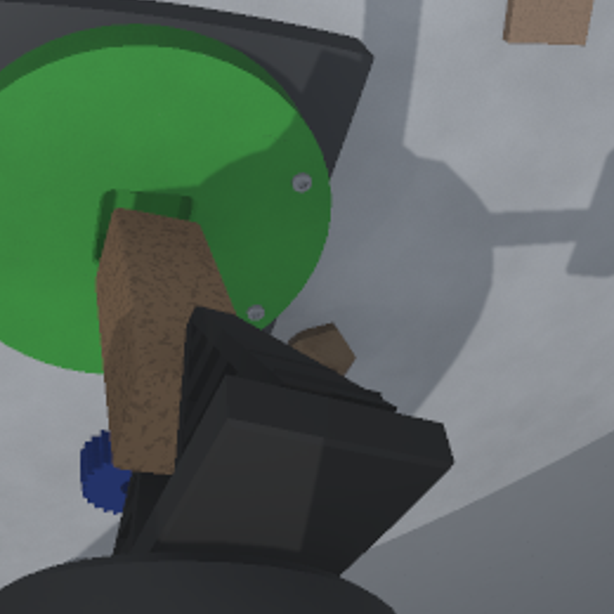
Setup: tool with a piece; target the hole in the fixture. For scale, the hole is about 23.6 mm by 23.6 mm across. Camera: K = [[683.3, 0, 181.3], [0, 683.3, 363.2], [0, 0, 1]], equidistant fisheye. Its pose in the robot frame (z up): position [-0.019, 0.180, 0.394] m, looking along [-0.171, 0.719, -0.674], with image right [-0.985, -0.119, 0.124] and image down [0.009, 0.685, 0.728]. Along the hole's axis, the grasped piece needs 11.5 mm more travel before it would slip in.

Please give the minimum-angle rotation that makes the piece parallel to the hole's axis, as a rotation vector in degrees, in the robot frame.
[-11, 0, 0]
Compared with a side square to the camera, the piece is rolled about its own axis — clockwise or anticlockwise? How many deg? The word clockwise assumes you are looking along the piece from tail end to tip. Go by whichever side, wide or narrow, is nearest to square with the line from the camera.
clockwise, 26°
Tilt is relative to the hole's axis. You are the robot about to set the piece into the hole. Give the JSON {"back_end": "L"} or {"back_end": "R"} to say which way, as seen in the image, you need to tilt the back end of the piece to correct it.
{"back_end": "L"}
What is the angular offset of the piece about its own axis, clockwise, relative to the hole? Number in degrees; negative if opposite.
6
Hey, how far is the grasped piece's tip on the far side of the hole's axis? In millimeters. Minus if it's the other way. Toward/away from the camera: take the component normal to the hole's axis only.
-1.1
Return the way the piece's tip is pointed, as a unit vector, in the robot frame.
[0.01, 0.18, -0.98]
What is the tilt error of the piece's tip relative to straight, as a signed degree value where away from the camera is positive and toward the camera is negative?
+10°
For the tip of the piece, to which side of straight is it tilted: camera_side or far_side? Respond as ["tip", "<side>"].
["tip", "far_side"]
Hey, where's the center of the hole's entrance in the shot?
[143, 232]
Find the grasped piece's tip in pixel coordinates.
[147, 255]
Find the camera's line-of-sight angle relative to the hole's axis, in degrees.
36°
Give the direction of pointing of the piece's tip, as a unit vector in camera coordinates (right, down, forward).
[-0.15, -0.59, 0.79]
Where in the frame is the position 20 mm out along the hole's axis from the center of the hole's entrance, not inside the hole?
[149, 280]
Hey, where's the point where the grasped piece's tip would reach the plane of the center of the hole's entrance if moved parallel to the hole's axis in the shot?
[143, 228]
